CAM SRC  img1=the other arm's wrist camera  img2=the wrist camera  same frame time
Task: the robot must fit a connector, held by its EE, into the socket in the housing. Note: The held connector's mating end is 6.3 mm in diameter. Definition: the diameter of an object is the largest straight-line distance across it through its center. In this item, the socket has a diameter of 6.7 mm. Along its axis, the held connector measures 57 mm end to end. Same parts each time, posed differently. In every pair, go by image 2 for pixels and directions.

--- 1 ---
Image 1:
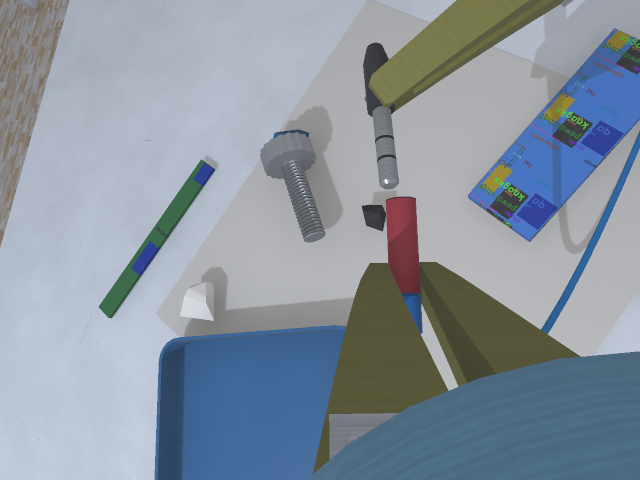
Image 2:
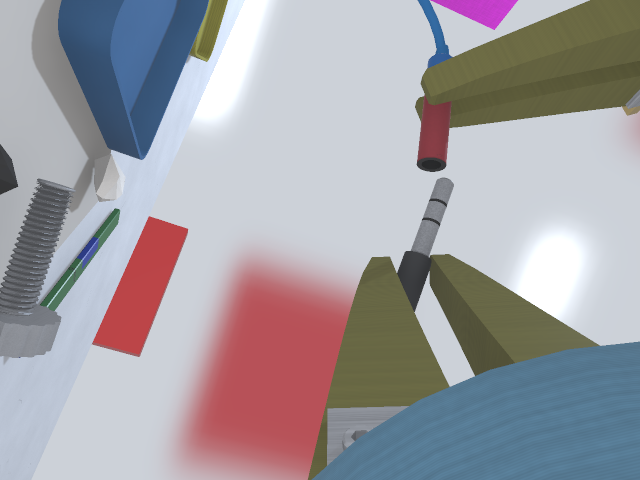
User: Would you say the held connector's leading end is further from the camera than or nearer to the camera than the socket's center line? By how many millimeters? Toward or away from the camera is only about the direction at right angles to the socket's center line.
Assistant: 5.2 mm further

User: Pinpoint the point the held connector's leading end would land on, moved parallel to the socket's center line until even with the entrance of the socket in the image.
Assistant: [446, 172]

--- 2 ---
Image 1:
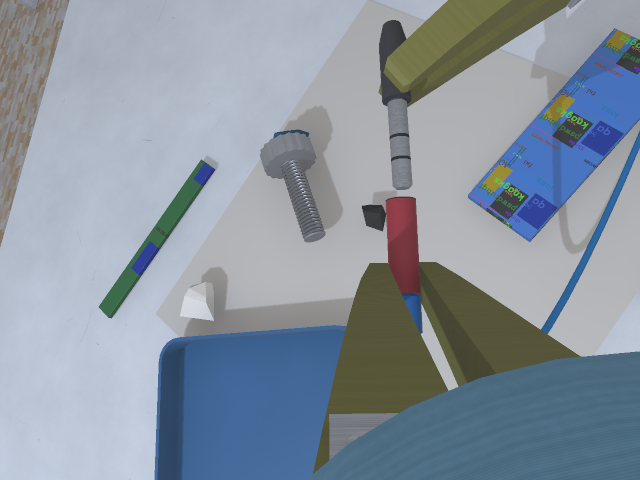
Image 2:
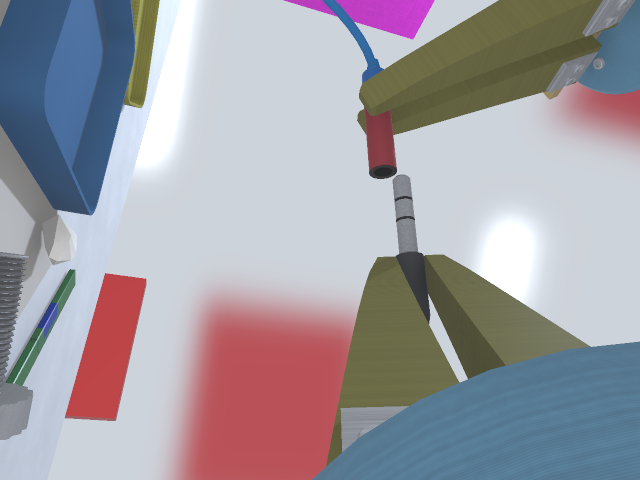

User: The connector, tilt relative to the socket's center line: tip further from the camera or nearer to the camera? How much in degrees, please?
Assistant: 1 deg nearer

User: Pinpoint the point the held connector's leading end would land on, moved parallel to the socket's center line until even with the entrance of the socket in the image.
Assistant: [400, 171]

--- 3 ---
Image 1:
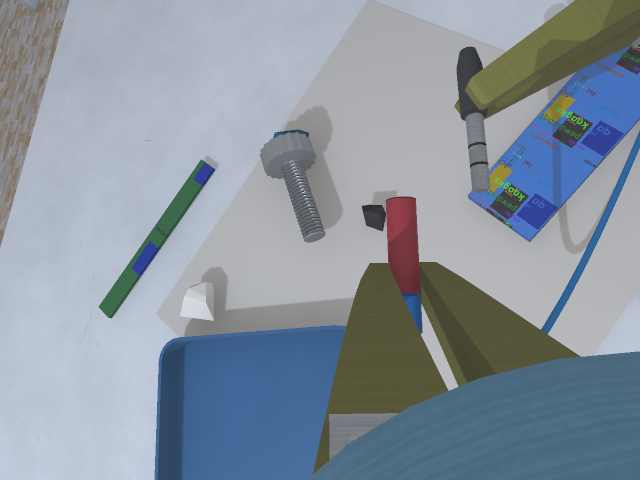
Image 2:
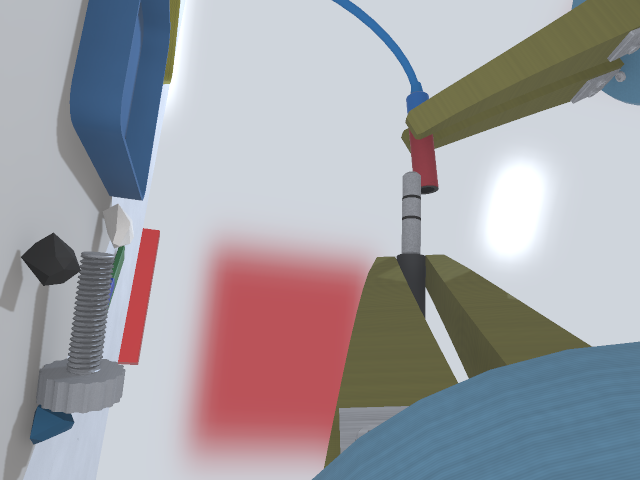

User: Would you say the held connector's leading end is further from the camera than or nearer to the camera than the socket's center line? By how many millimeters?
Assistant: 32.4 mm nearer

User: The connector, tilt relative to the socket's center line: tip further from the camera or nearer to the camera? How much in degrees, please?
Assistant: 1 deg further

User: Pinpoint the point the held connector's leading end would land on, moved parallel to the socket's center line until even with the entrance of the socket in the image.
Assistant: [410, 159]

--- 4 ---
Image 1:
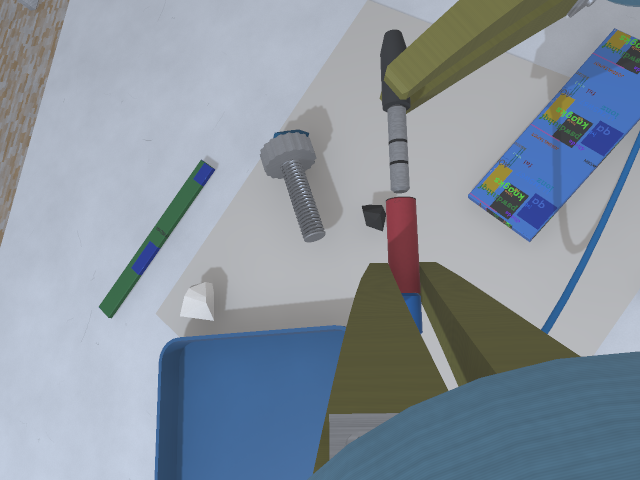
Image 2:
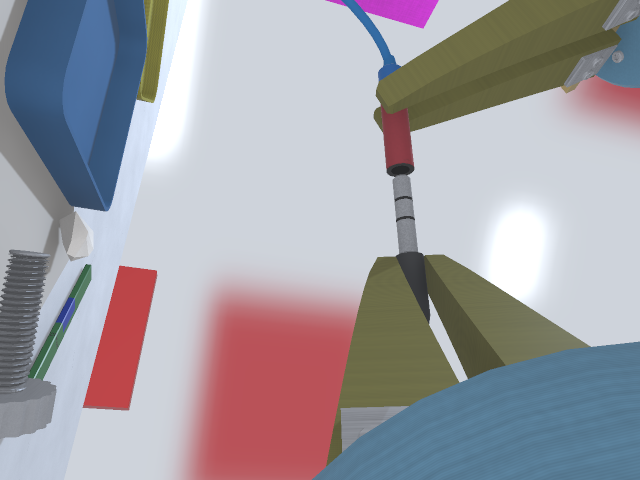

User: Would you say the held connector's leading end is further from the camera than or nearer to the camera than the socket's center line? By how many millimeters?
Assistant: 0.0 mm

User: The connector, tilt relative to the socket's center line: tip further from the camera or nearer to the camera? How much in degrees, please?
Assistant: 0 deg

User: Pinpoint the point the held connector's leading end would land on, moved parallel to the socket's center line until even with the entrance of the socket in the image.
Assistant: [400, 170]
